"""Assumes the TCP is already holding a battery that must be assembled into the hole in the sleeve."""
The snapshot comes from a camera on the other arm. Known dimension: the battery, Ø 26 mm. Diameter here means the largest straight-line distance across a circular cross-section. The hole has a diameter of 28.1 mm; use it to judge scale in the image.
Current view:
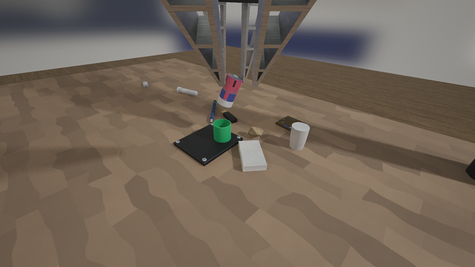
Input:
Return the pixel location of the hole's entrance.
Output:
(222, 123)
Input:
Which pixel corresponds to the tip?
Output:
(224, 103)
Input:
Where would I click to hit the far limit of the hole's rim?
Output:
(222, 119)
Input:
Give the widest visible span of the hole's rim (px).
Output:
16 px
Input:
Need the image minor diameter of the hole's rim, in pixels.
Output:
8 px
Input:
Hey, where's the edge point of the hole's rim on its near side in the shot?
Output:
(222, 127)
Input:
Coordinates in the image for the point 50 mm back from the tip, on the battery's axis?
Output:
(235, 76)
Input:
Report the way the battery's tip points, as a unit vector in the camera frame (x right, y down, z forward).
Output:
[-0.38, 0.79, 0.48]
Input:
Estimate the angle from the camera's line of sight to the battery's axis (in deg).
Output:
67°
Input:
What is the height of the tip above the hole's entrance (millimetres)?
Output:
30.0 mm
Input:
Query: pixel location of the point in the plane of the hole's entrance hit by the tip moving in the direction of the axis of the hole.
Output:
(224, 119)
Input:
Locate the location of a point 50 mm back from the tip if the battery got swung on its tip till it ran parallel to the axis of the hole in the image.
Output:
(224, 74)
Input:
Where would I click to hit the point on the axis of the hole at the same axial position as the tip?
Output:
(221, 107)
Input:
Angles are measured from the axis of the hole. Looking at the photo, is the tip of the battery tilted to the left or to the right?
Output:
To the left.
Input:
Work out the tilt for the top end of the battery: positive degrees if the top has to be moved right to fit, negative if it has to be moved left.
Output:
-21°
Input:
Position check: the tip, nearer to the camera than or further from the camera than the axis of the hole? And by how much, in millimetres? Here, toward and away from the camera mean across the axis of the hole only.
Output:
Unclear from this view: probably between 2.0 mm further and 17.0 mm further. I'd look again from closer, or from another side.
